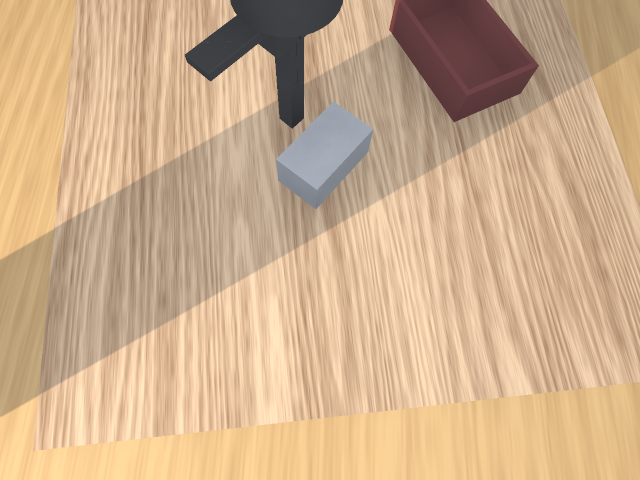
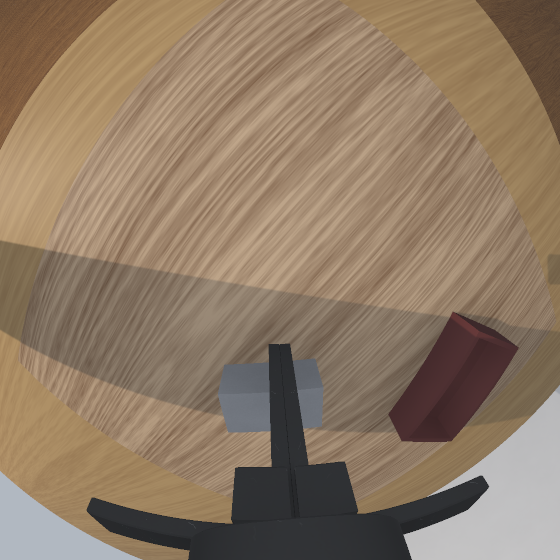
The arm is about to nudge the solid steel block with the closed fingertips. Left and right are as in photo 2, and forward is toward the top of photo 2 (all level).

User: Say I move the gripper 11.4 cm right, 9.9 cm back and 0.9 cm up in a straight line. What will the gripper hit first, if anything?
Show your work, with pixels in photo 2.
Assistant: Path of the gripper's tip: [279, 351] to [418, 444]
Height above the table: 1.6 cm to 2.5 cm
After 1.8 cm, a finger hits the solid steel block at [315, 388].
Answer: The solid steel block
